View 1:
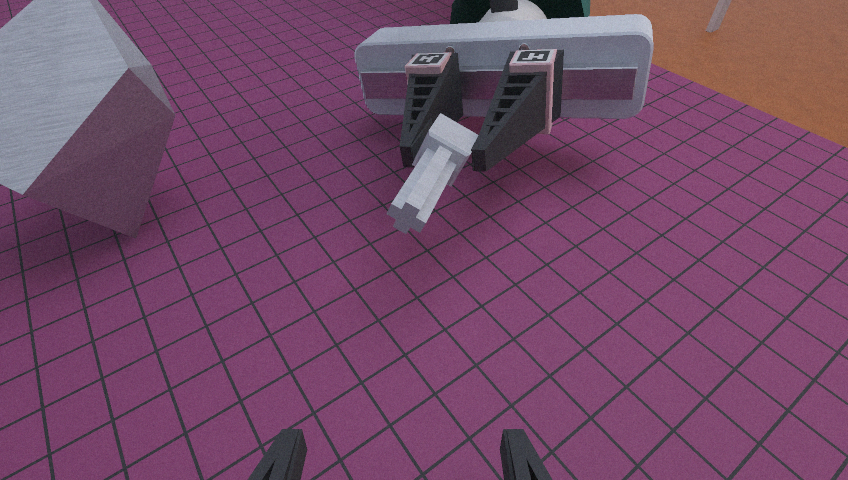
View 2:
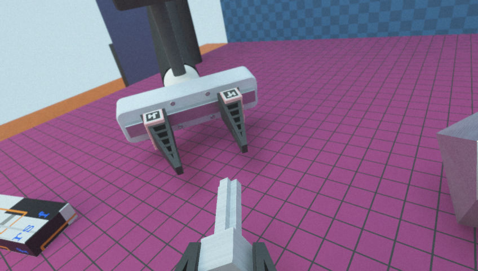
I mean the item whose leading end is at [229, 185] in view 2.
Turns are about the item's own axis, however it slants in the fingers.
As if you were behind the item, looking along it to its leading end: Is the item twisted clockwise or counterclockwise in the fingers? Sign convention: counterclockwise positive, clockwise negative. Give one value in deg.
31
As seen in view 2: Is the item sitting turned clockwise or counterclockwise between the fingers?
Counterclockwise
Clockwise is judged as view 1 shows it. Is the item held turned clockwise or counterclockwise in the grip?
Clockwise
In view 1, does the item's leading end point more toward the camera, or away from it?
Toward
